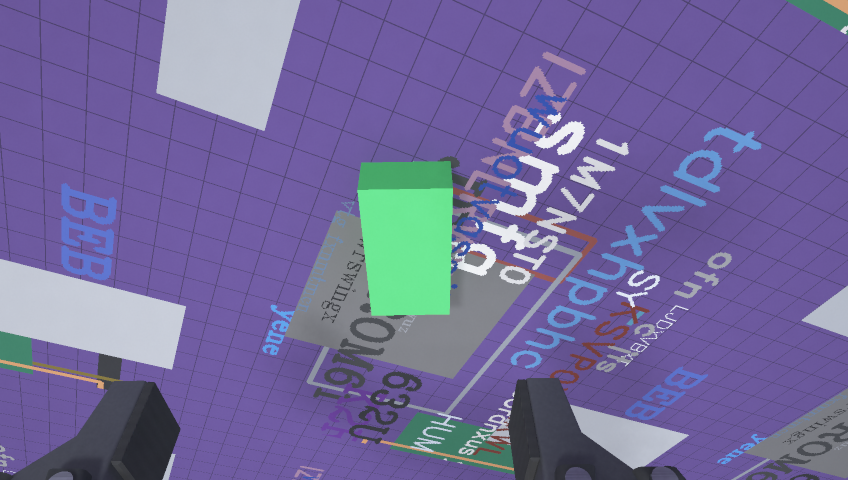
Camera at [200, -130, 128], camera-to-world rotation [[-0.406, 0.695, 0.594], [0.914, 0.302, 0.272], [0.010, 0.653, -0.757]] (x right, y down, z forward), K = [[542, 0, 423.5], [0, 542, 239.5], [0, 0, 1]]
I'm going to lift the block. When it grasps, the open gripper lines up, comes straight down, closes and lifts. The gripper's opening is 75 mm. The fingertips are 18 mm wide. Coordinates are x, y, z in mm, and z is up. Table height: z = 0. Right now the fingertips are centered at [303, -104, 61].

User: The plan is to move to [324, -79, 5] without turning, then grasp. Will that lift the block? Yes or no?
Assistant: Yes
